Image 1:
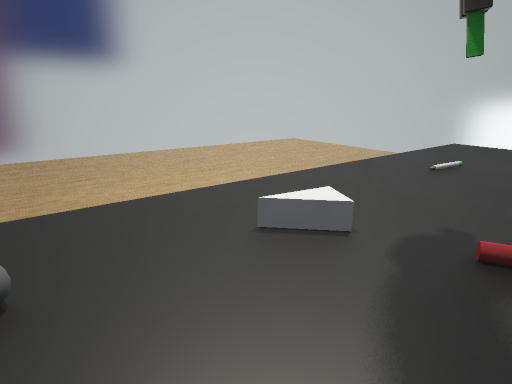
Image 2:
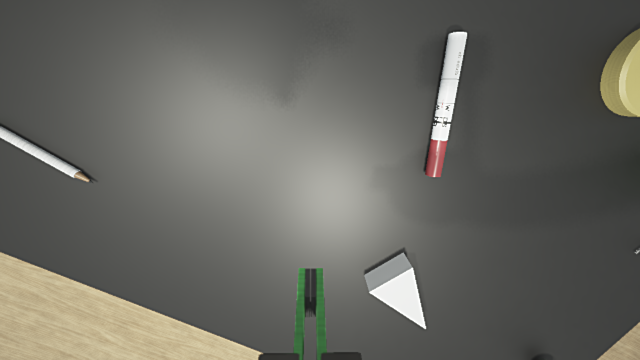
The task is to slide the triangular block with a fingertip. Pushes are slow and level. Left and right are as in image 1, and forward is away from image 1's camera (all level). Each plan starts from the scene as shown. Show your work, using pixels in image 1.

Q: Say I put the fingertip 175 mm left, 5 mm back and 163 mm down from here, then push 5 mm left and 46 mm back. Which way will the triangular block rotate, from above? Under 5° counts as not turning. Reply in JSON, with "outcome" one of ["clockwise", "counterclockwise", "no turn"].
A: Center of mass: (313, 208)
Path: (302, 202) to (303, 215)
Looking along the push, its line passes 9 mm right of the center of mass.
Pushing on the right turns it counterclockwise.
Answer: {"outcome": "counterclockwise"}

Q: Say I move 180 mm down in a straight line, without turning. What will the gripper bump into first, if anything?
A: Path of the gripper's tip: (474, 56) to (446, 216)
Height above the table: 172 mm to -8 mm
After 171 mm, a finger hits the table at (440, 209).
Answer: The table

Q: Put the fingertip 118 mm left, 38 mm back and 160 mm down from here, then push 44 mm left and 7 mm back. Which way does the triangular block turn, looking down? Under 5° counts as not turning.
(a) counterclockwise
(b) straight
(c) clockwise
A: Center of mass: (313, 208)
Path: (359, 209) to (320, 211)
Looking along the push, its line passes 1 mm right of the center of mass.
That leaves almost no lever to turn it.
Answer: b

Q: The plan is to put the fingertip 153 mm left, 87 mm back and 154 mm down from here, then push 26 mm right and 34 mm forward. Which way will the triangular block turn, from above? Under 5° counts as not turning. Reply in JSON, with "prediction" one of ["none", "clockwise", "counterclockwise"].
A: Center of mass: (313, 208)
Path: (338, 220) to (356, 208)
Looking along the push, its line passes 38 mm right of the center of mass.
Pushing on the right turns it counterclockwise.
Answer: {"prediction": "counterclockwise"}
